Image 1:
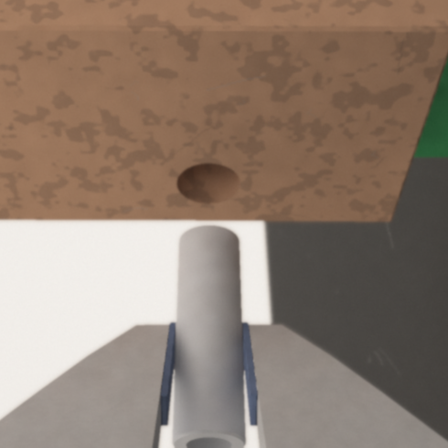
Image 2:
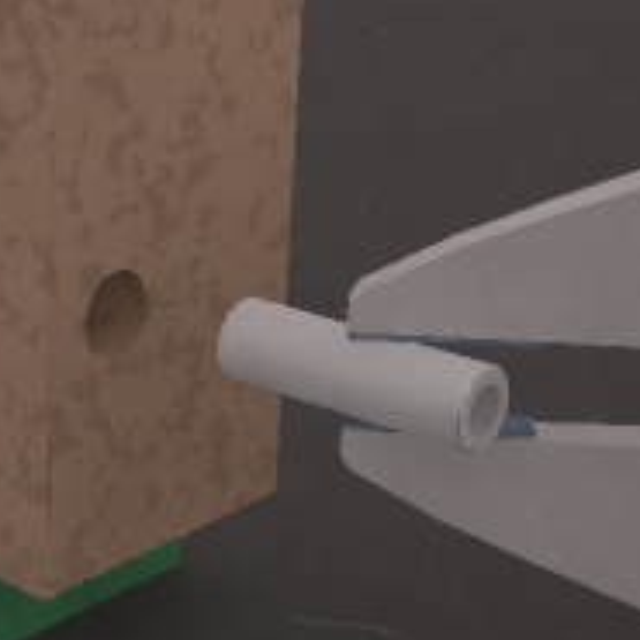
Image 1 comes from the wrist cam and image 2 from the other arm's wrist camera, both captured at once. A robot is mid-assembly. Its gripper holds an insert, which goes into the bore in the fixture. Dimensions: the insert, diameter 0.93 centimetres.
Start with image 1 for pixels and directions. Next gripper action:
Shift the insert 4 mm away from the camera. Then push it straight in.
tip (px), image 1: (209, 242)
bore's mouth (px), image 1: (208, 184)
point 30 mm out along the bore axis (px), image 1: (208, 346)
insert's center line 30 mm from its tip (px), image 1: (208, 441)
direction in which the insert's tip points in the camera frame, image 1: [0.00, -0.78, 0.63]
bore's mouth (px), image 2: (116, 315)
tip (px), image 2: (244, 338)
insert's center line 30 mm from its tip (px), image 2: (480, 409)
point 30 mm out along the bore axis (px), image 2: (330, 381)
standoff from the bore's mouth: 15 mm
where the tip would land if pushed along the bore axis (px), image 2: (142, 307)
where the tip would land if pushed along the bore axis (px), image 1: (209, 166)
